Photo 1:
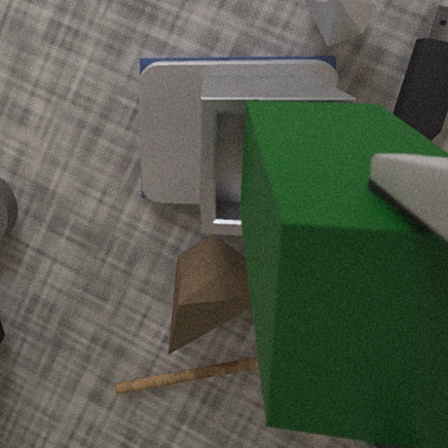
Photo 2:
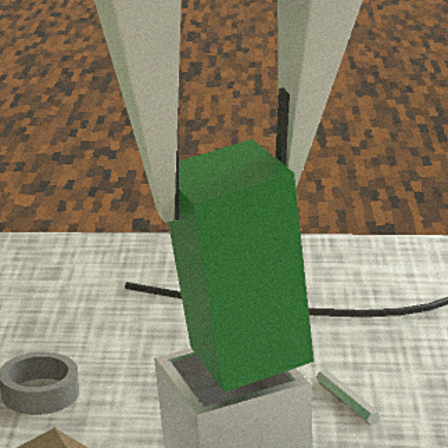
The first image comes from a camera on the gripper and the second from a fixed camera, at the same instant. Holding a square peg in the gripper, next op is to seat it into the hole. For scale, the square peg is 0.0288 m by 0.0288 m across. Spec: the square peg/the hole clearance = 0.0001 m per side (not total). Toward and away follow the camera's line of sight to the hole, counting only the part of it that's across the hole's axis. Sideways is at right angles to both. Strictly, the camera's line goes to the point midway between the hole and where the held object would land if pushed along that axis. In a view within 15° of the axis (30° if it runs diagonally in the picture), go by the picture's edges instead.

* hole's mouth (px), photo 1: [274, 169]
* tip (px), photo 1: [305, 161]
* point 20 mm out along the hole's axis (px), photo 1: [286, 197]
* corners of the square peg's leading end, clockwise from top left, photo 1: [245, 100], [378, 103], [363, 221], [239, 212]
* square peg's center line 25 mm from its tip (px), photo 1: [330, 208]
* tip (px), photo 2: [250, 354]
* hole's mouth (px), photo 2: [230, 369]
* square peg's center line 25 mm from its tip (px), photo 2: [240, 283]
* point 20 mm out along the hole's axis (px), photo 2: [226, 313]
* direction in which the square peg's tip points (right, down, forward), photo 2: [0.18, 0.79, 0.59]
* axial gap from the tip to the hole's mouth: 7.5 mm
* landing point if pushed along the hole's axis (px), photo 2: [251, 374]
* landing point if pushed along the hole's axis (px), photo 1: [299, 152]
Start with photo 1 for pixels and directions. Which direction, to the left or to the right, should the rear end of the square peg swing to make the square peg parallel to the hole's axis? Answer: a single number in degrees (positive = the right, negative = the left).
2
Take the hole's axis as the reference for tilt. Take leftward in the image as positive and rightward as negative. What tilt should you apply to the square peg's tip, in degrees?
2°
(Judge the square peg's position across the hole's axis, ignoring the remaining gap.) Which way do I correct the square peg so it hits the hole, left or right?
left
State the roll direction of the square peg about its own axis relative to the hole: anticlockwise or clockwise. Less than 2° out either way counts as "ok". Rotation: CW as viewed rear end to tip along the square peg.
ok
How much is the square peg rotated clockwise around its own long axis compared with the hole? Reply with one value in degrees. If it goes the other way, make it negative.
1
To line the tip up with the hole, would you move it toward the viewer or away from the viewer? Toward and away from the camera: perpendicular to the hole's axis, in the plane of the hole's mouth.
away
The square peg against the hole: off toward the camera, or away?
toward the camera
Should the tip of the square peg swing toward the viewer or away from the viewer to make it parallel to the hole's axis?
away
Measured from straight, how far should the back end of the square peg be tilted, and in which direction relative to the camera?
4°, toward the camera
